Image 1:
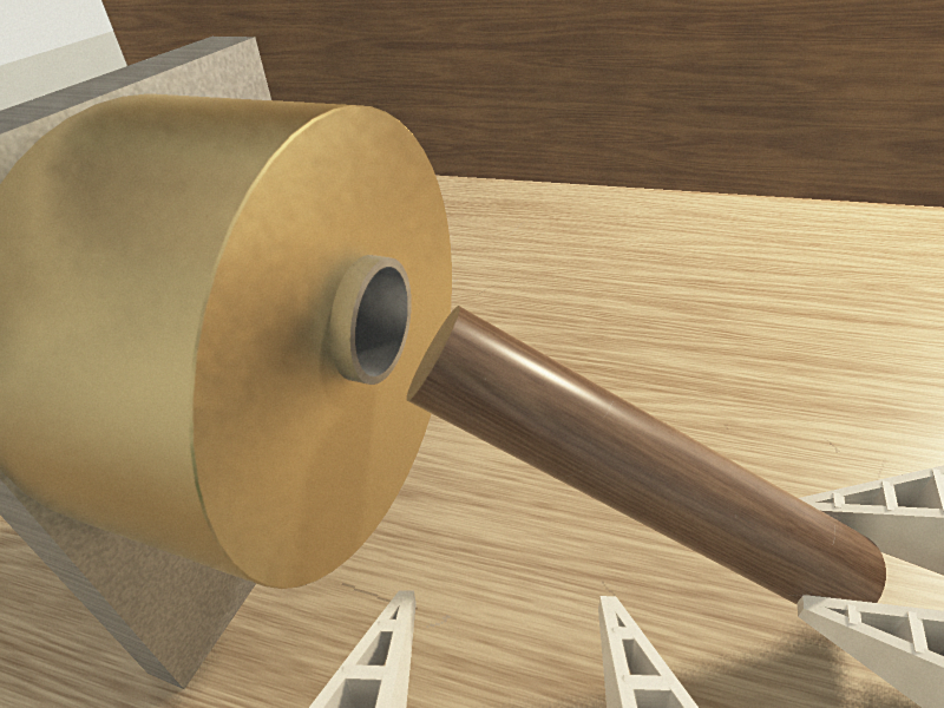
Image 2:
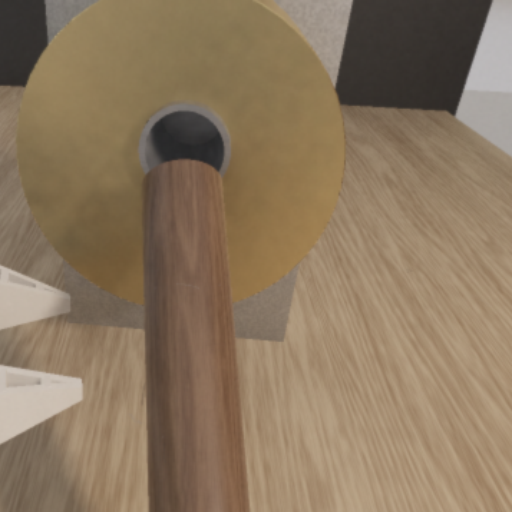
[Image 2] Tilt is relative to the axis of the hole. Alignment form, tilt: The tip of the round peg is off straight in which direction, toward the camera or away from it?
The tip is off straight by 31° toward the camera.
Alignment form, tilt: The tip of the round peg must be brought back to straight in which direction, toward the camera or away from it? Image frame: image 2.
The tip must be brought back 31° away from the camera.
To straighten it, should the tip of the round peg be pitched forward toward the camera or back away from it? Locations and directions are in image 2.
The tip should be pitched back away from the camera.
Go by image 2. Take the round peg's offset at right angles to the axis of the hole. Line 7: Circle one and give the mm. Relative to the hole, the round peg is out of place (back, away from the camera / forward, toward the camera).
Back, away from the camera, 6 mm
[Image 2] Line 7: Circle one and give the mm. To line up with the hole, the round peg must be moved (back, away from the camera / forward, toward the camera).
Forward, toward the camera, 6 mm
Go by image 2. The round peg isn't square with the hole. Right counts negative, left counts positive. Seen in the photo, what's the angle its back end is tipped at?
-12°
